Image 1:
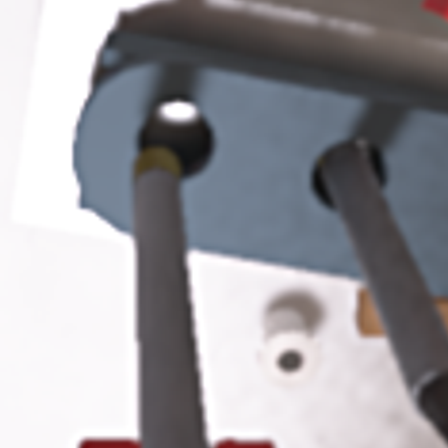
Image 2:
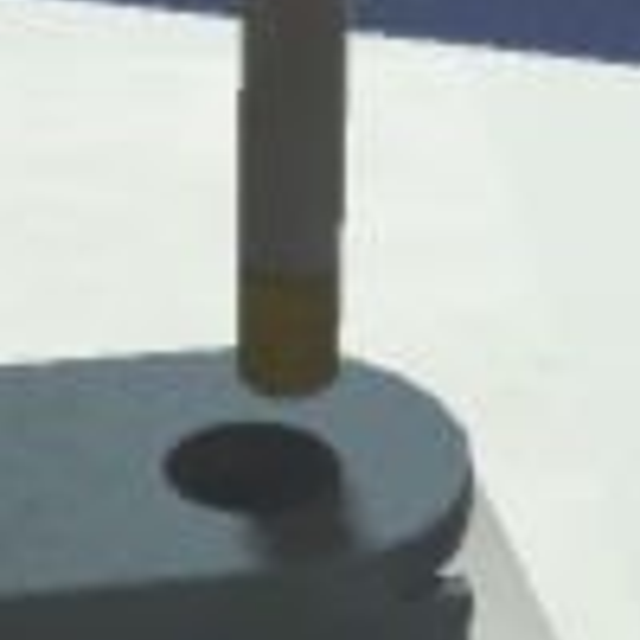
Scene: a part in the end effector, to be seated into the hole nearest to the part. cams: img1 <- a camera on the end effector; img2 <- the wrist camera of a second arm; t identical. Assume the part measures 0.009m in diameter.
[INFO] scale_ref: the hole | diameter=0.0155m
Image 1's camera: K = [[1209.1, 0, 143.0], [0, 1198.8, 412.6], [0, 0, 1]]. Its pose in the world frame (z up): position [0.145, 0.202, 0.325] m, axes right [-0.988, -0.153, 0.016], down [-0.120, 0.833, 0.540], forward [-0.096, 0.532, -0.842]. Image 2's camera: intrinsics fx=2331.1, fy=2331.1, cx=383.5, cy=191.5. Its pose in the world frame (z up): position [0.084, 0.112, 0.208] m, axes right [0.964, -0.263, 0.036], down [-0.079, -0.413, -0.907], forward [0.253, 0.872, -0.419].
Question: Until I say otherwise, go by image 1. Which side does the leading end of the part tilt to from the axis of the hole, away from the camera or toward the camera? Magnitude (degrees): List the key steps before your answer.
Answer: Leading end at (155, 168)
50 mm back along its center line: (163, 286)
If it were straight, that would be at (163, 286)
The difference has a component of 0.0 px toward the camera
At about 5.76 px/mm, that's 0.0 / 5.76 = 0.0 mm
Its rear end leans asin(0.0 / 50) = 0° that way
Final answer: 0 degrees
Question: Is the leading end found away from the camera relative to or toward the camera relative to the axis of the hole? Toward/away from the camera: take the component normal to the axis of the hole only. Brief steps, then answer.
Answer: Image 1: leading end at (155, 168), hole at (175, 144)
Image 2: leading end at (287, 380), hole at (252, 465)
Let g be the gap along the axis, d the offset away from image 1's camera, and s the offset to the right in image 1
s ≈ -4.3 mm
In image 1 it looks 4.0 mm out along the axis: 0.35 g + 0.94 d + 0.02 s = 4.0
In image 2 it looks 7.4 mm out along the axis: 0.85 g + 0.47 d - 0.24 s = 7.4
Solving: g = 6.4 mm, d = 2.0 mm
Final answer: away
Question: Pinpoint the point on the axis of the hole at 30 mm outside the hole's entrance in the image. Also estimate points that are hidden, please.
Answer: (182, 205)
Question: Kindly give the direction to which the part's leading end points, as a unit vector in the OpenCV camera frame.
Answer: [-0.02, -0.54, 0.84]
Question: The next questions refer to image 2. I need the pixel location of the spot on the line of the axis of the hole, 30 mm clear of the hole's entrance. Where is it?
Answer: (256, 150)
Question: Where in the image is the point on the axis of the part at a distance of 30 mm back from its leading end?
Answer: (293, 61)
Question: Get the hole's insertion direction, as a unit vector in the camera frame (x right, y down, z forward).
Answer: [-0.04, 0.91, 0.42]
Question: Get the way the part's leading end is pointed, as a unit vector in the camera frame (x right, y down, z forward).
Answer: [-0.04, 0.91, 0.42]
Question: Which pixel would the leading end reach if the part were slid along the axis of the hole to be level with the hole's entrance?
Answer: (285, 443)
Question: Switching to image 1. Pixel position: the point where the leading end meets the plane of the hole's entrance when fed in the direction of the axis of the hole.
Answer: (154, 156)
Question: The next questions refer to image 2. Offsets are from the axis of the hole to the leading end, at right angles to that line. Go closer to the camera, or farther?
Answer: Closer.
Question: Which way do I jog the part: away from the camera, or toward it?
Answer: toward
